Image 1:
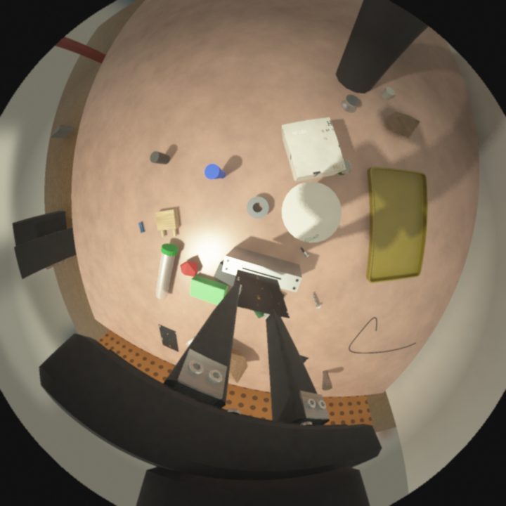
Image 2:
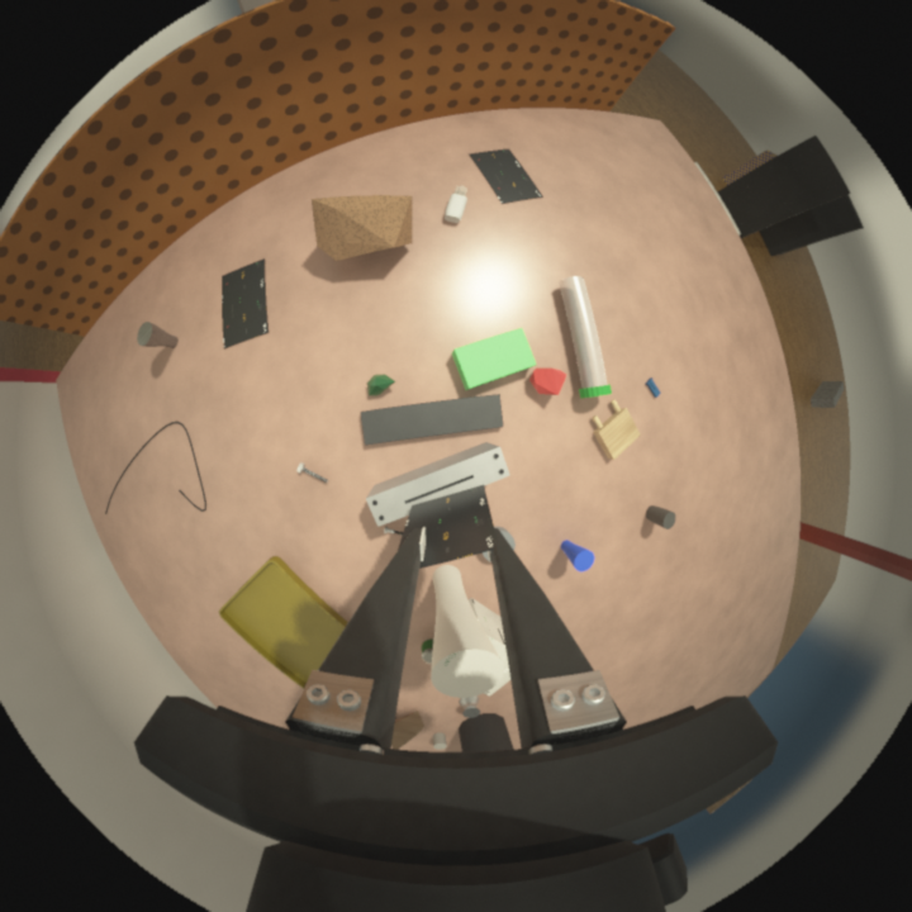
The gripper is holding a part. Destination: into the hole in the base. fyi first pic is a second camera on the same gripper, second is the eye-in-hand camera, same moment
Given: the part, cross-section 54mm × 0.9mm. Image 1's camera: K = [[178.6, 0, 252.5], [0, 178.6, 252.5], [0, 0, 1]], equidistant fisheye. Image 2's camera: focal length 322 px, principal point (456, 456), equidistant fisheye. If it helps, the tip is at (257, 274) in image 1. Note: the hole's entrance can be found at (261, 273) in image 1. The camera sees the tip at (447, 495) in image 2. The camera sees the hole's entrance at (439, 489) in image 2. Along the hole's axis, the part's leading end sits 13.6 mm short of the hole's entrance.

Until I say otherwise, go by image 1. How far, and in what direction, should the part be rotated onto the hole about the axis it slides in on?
2.5 degrees counterclockwise
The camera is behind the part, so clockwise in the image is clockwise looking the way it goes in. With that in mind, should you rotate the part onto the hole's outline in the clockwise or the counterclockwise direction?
Rotate it in the counterclockwise direction.
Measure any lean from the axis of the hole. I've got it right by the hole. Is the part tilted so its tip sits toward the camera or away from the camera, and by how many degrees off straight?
Tip away from the camera, 5.7°
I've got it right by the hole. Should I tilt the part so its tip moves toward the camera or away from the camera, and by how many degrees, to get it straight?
Tip toward the camera, 5.7°
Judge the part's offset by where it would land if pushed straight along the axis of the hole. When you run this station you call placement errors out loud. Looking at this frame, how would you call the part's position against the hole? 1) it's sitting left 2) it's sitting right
1
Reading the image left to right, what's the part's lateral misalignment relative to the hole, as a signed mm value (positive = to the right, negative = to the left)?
-4.3 mm
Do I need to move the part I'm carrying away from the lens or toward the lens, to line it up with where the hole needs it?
I need to move it away from the lens.
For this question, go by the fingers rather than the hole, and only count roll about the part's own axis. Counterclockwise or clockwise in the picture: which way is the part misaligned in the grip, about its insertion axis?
counterclockwise
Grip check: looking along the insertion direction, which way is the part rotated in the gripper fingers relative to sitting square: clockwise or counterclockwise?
Counterclockwise
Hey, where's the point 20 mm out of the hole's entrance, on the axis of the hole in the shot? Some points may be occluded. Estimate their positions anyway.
(259, 279)
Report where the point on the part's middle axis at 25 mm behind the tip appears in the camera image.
(258, 282)
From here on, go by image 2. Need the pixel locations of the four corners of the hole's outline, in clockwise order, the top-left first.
(404, 501), (473, 474), (474, 477), (405, 504)
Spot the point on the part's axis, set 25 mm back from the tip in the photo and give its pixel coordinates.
(446, 509)
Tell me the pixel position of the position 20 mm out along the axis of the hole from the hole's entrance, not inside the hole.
(441, 495)
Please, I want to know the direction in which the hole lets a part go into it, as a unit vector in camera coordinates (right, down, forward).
[-0.12, -0.11, 0.99]
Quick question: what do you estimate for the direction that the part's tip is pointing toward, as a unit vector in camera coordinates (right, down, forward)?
[0.00, -0.25, 0.97]
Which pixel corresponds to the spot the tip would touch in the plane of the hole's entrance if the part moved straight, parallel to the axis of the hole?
(445, 491)
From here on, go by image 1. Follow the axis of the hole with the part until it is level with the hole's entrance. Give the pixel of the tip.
(259, 270)
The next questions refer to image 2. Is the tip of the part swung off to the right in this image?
Yes.
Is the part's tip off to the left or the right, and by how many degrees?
The right, 6.8°
